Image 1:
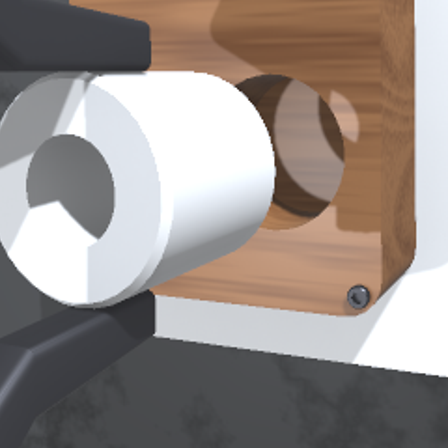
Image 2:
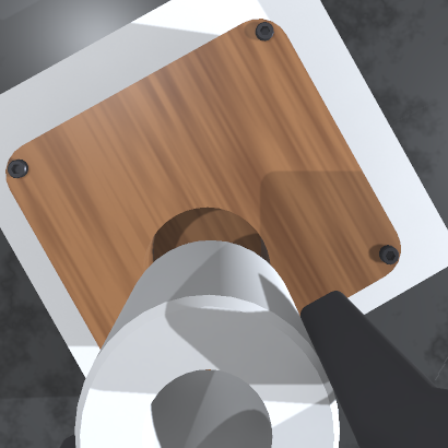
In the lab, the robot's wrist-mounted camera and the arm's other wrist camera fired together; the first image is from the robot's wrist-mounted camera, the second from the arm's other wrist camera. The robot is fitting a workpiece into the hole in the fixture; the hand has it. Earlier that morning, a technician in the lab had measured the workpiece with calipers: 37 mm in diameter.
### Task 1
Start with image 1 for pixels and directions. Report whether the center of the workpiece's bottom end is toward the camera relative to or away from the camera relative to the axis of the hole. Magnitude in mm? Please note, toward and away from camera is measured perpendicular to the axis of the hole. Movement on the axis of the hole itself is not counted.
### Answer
0 mm

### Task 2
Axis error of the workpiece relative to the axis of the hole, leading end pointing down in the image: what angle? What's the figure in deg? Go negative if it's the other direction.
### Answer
1

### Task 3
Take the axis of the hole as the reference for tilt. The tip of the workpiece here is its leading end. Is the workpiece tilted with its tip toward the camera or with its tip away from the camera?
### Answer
It's tilted 2° with its tip toward the camera.

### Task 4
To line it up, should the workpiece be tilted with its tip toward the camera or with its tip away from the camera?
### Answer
Tilt it 2° with its tip away from the camera.

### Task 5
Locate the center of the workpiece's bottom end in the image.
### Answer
(192,166)

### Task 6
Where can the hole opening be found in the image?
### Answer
(271,152)

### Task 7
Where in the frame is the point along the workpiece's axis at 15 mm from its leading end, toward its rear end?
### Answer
(136,178)

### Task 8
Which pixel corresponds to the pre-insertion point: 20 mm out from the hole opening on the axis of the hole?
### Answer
(225,164)

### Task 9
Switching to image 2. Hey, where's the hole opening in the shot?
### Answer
(207,271)

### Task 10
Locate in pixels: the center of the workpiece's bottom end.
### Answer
(210,327)

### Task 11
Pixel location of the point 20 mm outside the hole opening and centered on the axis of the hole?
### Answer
(206,304)

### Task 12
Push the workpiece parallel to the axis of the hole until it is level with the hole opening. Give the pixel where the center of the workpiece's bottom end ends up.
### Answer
(210,269)

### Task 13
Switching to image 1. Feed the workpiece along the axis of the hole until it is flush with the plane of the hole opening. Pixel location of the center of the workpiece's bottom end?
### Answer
(271,147)

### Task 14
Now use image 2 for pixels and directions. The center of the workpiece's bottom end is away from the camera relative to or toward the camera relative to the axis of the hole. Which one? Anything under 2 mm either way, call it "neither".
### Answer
neither

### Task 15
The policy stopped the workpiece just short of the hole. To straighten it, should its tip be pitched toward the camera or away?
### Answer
Its tip should be pitched toward the camera.
